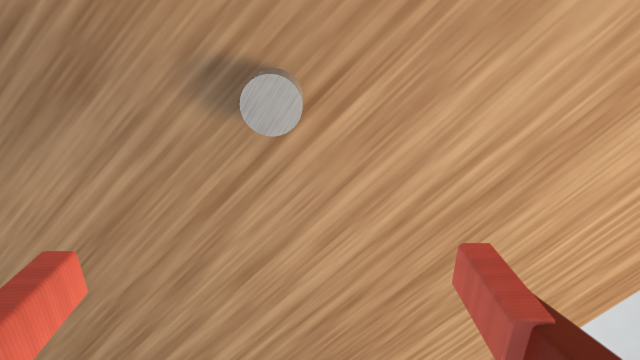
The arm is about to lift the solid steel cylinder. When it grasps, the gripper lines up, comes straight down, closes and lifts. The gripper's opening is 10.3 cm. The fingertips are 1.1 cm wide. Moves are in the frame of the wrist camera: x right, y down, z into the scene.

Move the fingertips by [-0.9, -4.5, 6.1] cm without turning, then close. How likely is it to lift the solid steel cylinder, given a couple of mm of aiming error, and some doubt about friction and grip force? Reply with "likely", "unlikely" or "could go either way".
unlikely

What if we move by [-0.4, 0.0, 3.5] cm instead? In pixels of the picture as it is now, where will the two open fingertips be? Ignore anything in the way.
[132, 248] and [410, 243]

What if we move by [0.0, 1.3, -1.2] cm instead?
[50, 338] and [472, 327]
